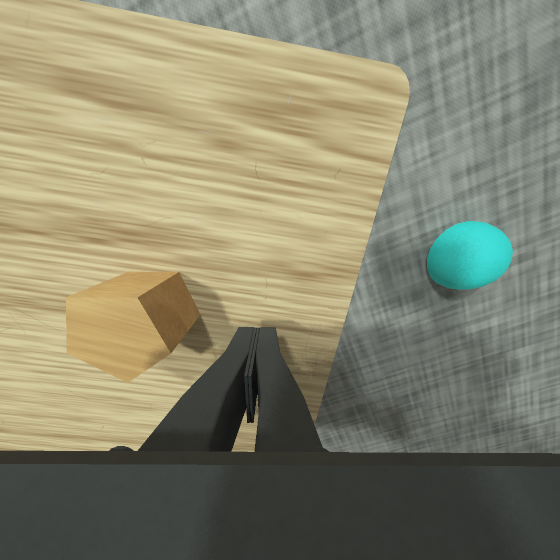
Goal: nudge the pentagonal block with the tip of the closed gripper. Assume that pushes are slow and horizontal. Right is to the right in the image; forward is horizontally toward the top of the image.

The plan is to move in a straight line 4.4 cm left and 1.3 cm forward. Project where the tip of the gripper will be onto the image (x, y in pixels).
(161, 323)

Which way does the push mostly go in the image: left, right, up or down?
left

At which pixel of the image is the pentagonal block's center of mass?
(141, 318)

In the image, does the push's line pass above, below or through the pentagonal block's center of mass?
Through it

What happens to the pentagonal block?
It slides along with almost no turn.
